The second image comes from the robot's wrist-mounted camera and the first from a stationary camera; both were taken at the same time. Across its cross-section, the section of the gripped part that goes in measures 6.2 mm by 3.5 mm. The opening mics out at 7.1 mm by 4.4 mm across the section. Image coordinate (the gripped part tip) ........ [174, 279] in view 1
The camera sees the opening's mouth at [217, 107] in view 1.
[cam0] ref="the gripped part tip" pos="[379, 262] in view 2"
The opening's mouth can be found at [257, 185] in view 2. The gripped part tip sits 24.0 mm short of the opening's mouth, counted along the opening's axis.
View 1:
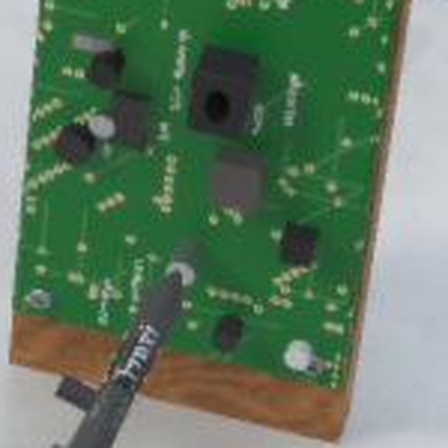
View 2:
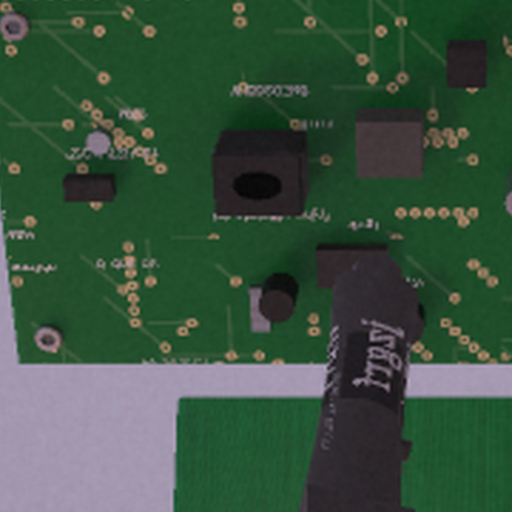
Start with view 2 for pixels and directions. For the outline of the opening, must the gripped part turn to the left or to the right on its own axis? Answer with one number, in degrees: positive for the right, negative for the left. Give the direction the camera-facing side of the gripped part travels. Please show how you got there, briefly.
Across its tip, its midline runs from [363, 258] to [396, 266]
Matched to the opening, that would run from [363, 262] to [396, 262]
So it's rolled about 17° to the right
=> -17
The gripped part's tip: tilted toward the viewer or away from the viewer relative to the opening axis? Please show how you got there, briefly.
Tip at [379, 262]
30 mm back along its center line: [364, 399]
If it were straight, that would be at [362, 389]
The difference has a component of 9.8 px away from the viewer
At about 7.79 px/mm, that's 9.8 / 7.79 = 1.3 mm
Its rear end leans asin(1.3 / 30) = 2° that way, so its tip points toward the viewer
=> toward
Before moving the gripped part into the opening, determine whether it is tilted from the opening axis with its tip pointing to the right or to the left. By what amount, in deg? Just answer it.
left, 1°
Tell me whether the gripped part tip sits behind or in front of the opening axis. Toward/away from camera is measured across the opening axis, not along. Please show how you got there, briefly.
View 2: tip at [379, 262], opening at [257, 185]
View 1: tip at [174, 279], opening at [217, 107]
Let g be the gap along the axis, d the offset away from view 2's camera, and s the offset to the right in view 2
s ≈ 18.1 mm
In view 2 it looks 4.8 mm out along the axis: 0.44 g + 0.89 d - 0.08 s = 4.8
In view 1 it looks 29.0 mm out along the axis: 0.61 g + 0.8 s = 29.0
Solving: g = 23.8 mm, d = -4.7 mm
=> in front
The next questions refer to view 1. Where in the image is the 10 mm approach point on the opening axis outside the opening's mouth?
[202, 140]
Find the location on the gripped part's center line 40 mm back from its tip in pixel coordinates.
[99, 428]
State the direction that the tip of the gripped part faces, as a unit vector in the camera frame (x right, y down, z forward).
[0.31, -0.48, 0.82]
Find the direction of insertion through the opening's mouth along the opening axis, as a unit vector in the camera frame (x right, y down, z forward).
[0.27, -0.49, 0.83]
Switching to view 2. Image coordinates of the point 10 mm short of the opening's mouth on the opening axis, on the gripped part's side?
[247, 217]
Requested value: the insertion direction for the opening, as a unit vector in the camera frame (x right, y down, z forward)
[0.00, -0.36, 0.93]
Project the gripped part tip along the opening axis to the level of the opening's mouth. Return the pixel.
[391, 182]
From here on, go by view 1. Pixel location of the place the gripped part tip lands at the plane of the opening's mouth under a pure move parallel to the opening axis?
[209, 196]
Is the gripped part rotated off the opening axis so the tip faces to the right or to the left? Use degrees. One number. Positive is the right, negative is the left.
2
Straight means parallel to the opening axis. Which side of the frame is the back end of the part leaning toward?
Left
